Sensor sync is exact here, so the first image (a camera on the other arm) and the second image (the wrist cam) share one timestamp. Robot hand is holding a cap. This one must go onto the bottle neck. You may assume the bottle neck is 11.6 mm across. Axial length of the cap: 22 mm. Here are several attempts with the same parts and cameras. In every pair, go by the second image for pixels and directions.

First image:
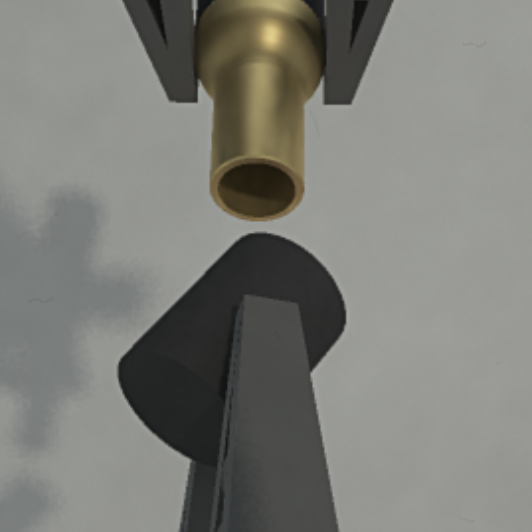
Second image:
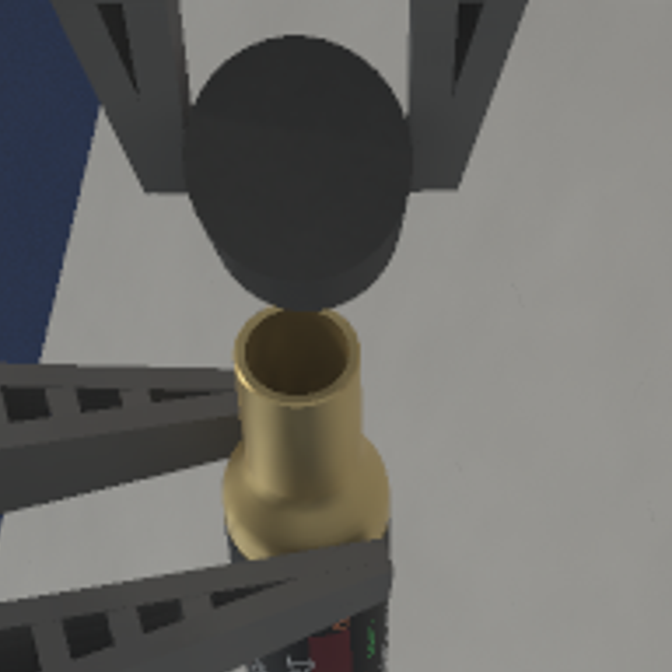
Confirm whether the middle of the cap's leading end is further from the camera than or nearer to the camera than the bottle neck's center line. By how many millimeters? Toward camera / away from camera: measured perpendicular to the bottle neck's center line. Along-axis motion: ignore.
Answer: 4 mm further
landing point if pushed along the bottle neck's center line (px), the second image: (310, 313)

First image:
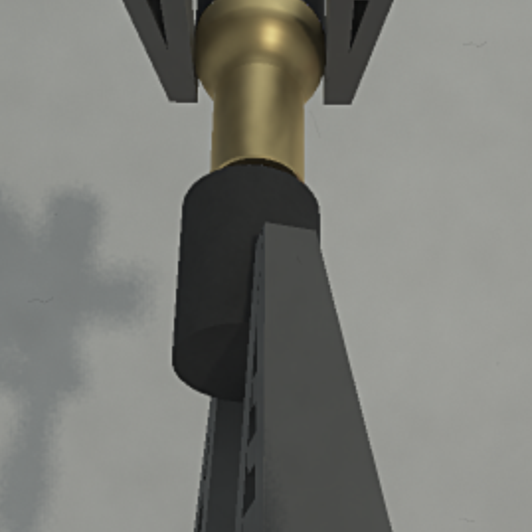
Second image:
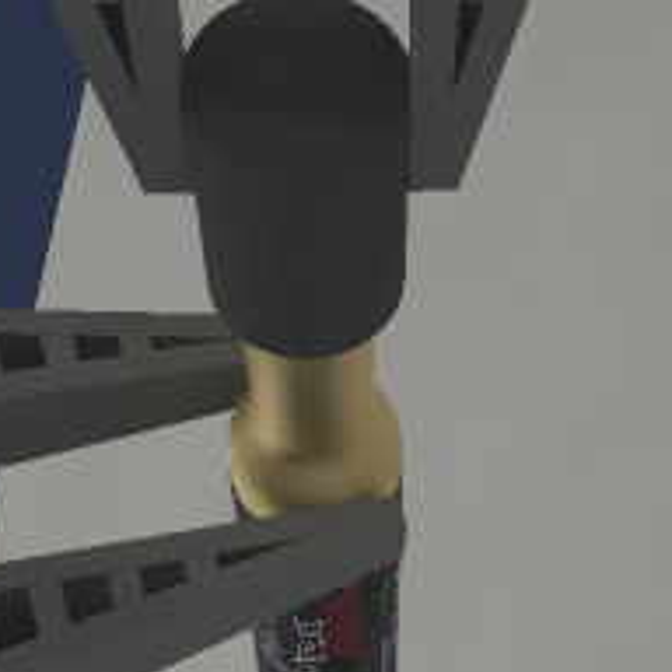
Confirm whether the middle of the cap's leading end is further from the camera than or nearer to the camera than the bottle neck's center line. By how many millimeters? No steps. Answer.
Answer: 1 mm nearer
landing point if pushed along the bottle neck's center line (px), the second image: (307, 303)

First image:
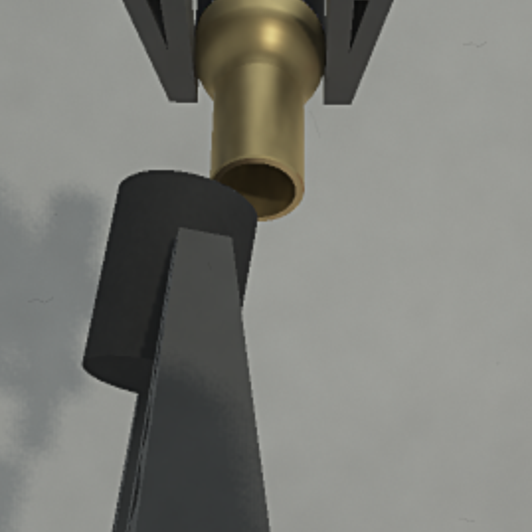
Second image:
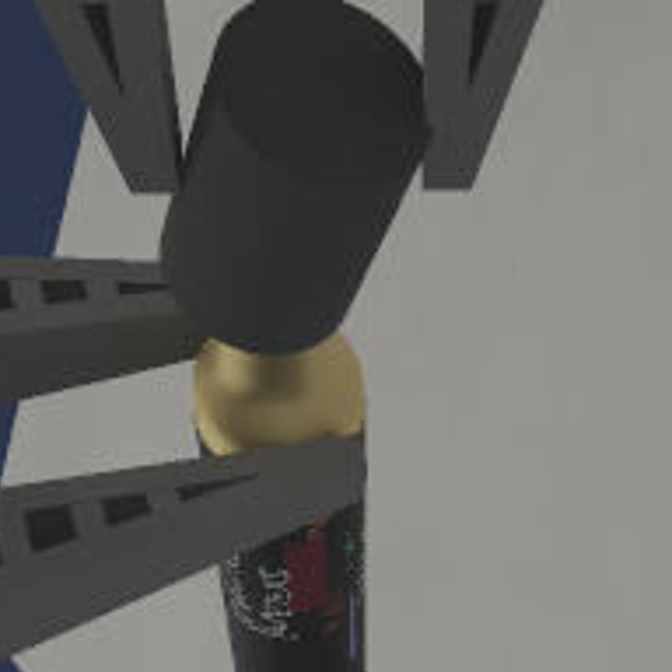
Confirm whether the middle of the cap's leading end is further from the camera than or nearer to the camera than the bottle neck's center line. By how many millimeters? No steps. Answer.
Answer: 8 mm nearer
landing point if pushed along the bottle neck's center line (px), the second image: (259, 305)

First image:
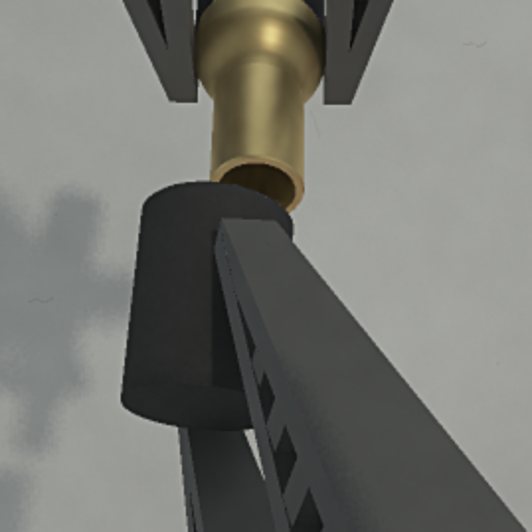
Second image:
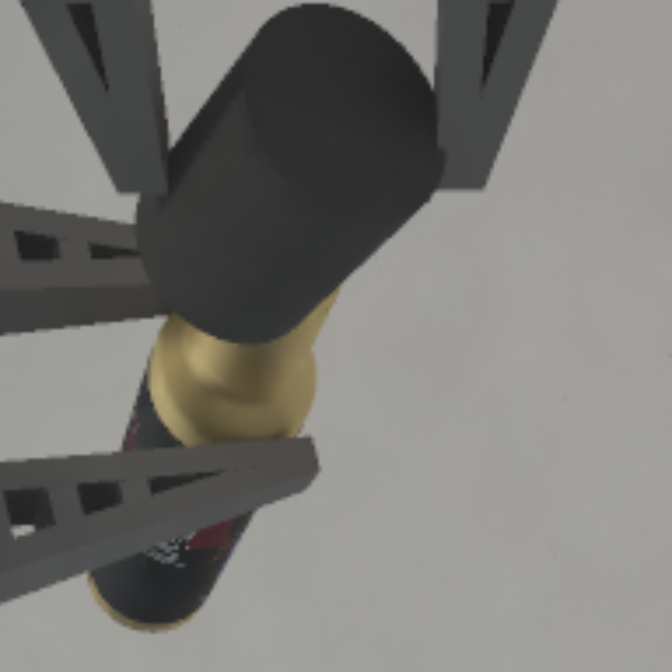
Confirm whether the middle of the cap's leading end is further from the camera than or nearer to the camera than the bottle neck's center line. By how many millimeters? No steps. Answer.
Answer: 8 mm nearer
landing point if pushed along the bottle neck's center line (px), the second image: (204, 314)
